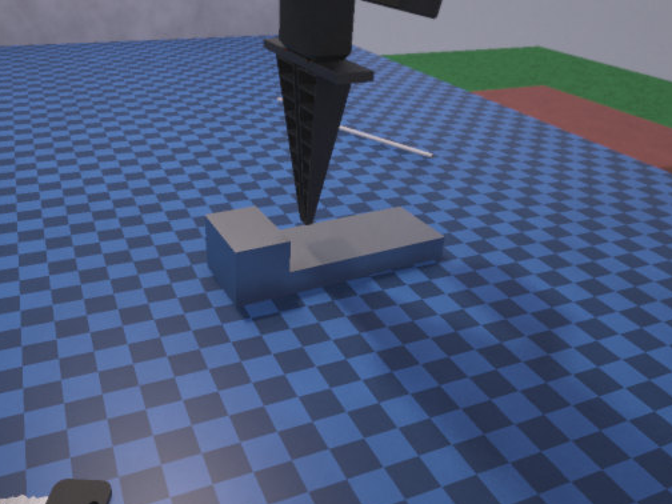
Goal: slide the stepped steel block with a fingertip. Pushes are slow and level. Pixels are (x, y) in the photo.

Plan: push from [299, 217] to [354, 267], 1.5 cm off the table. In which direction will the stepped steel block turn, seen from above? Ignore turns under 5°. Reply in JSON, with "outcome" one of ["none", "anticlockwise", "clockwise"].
{"outcome": "clockwise"}
